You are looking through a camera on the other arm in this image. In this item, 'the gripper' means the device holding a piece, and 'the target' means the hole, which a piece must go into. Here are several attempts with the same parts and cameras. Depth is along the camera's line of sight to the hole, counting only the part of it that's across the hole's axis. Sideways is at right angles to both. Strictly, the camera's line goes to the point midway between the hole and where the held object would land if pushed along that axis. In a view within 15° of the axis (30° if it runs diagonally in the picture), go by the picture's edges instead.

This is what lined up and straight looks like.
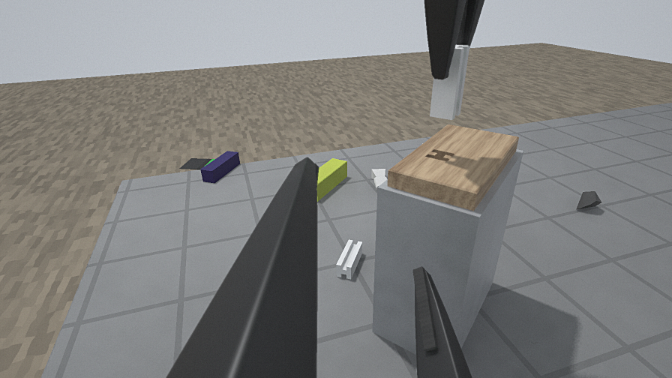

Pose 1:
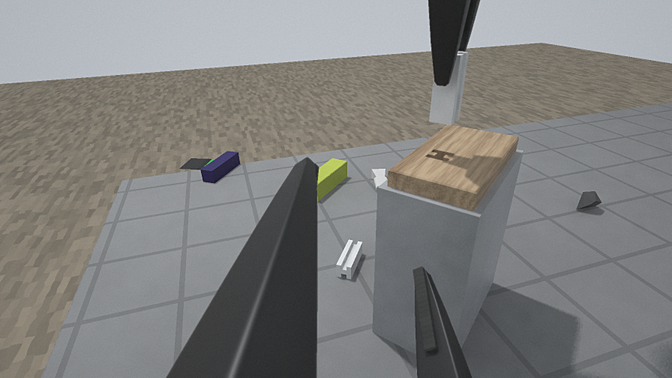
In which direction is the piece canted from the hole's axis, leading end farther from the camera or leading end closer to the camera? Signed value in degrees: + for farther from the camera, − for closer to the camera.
-0.6
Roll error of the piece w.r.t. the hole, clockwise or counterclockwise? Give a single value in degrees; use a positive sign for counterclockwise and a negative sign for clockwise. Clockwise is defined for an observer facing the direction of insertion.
0.0
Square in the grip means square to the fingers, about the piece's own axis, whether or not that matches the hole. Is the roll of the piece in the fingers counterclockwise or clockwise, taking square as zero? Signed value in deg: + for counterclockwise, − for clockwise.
-8.3
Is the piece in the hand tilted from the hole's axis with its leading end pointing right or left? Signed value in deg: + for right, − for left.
-0.2

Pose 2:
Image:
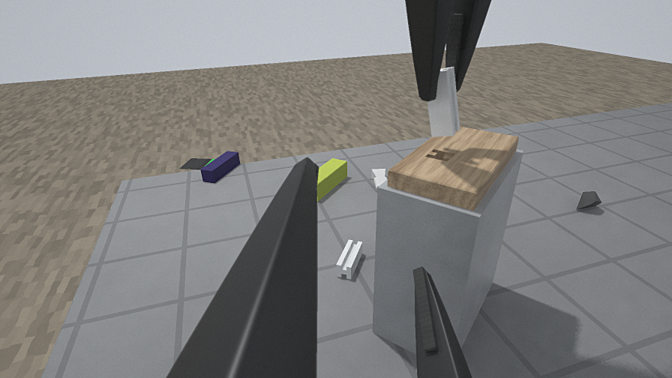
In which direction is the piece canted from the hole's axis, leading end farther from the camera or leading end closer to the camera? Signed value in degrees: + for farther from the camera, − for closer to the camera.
-4.9
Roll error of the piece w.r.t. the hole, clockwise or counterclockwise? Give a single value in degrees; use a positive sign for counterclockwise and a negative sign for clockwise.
1.8
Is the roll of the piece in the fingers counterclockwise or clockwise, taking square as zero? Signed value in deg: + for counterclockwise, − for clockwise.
15.4
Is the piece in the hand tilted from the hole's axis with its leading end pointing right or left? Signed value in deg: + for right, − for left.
12.7

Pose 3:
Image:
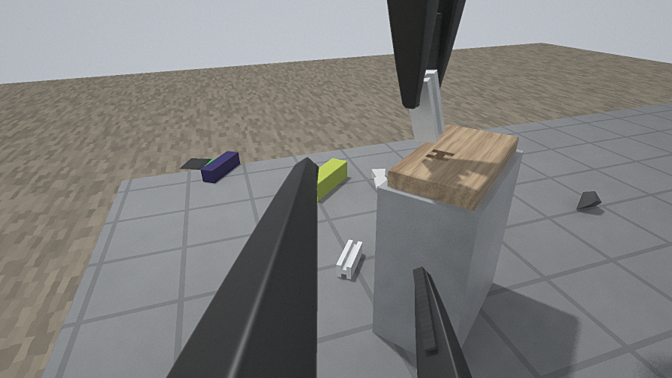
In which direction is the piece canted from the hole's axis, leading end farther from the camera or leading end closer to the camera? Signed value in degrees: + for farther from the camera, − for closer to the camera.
12.2
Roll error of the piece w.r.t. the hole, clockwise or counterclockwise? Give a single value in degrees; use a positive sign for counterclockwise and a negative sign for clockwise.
0.0
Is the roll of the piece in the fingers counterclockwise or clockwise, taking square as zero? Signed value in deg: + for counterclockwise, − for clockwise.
-1.1
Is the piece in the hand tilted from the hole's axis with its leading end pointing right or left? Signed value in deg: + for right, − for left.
12.4

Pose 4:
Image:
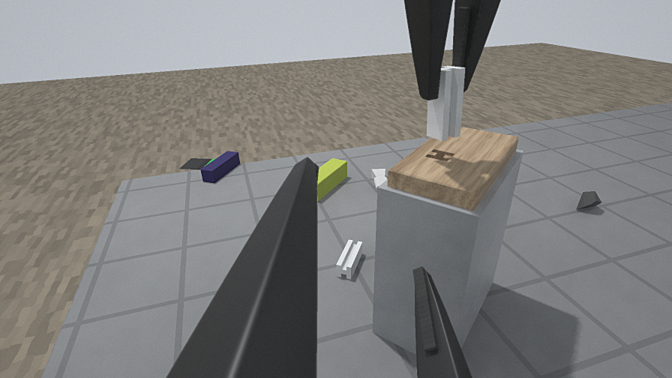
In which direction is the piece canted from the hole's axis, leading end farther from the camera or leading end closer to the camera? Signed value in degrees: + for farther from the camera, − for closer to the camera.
-2.4
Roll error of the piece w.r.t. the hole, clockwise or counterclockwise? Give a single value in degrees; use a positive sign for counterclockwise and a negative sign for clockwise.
-27.5
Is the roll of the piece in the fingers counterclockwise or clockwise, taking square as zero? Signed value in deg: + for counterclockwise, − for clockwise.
-3.5
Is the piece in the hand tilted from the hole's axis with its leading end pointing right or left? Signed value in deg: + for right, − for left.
3.6

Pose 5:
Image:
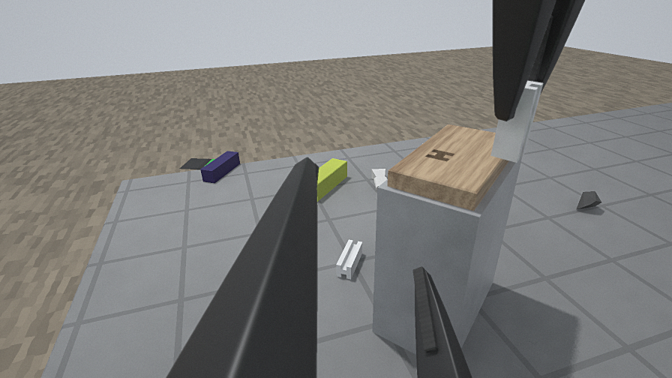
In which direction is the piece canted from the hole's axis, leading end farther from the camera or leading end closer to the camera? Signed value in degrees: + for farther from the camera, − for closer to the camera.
2.8
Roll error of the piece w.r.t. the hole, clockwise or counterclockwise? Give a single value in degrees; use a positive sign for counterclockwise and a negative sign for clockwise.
-4.2
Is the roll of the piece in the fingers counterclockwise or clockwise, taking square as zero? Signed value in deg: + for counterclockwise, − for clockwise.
8.2
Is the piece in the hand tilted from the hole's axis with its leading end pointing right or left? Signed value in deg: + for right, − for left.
-1.1

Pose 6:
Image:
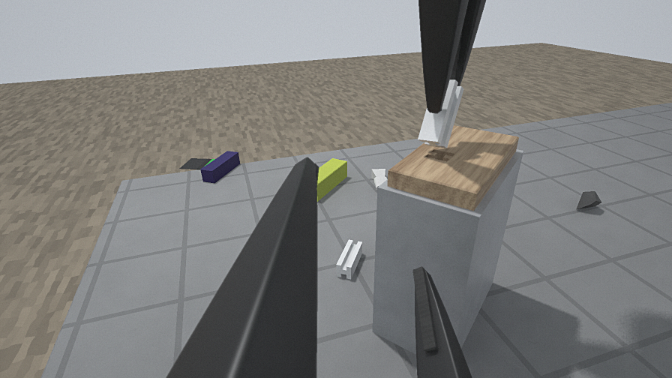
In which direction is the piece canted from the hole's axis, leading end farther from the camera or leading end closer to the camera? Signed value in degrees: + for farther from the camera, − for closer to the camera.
-33.4
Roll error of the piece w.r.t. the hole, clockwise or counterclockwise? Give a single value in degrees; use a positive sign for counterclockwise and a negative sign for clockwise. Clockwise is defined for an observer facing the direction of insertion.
-10.0
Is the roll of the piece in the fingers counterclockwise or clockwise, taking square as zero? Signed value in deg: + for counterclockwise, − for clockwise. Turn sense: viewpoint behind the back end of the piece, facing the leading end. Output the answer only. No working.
-14.6
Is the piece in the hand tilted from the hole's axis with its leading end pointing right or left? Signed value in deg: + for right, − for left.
-9.1

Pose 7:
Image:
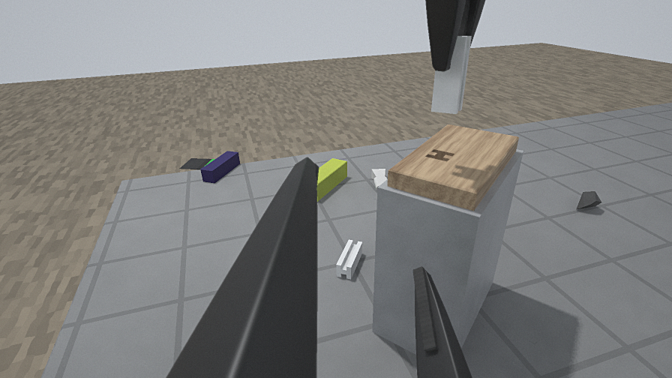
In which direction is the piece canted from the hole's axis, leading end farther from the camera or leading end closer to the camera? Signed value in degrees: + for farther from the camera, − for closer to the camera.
-5.8
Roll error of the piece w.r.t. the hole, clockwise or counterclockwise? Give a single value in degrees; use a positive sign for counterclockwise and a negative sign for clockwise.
5.7
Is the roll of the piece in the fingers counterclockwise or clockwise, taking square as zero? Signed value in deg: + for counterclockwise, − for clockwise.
5.8
